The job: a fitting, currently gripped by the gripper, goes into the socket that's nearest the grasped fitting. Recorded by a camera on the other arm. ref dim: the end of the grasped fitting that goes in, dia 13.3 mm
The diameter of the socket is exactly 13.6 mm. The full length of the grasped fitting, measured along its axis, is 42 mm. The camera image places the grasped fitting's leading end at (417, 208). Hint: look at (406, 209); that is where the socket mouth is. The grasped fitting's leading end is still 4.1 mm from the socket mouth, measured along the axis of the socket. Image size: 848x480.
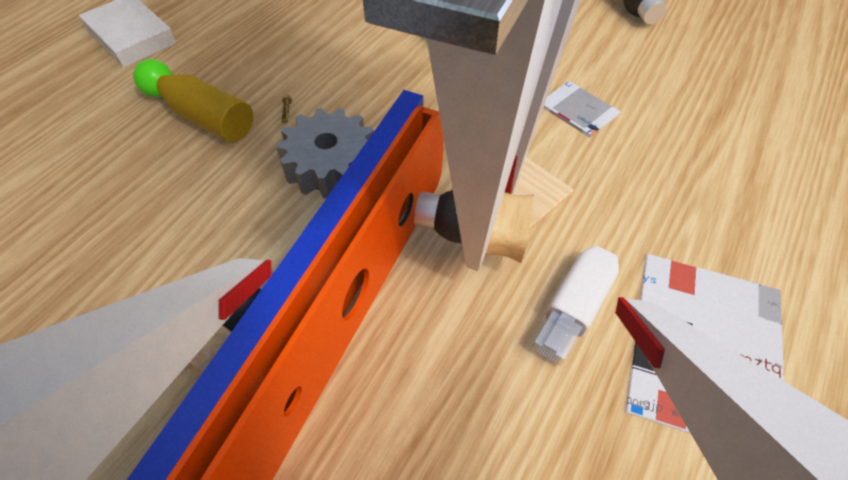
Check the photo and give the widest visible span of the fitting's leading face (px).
33 px

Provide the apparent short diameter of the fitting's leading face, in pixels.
5 px

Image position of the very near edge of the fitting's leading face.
(415, 207)

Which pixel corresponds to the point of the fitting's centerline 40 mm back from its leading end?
(523, 227)

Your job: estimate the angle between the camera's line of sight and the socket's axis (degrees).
74 degrees

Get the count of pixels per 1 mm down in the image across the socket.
2.6

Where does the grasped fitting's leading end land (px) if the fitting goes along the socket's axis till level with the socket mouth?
(407, 205)

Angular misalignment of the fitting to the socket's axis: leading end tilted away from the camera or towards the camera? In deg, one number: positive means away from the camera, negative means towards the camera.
-7

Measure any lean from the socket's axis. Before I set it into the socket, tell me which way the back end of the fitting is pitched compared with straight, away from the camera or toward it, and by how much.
Away from the camera by 7°

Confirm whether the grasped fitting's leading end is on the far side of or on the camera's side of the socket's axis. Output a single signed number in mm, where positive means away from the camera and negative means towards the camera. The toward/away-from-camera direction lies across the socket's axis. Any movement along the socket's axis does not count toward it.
0.3
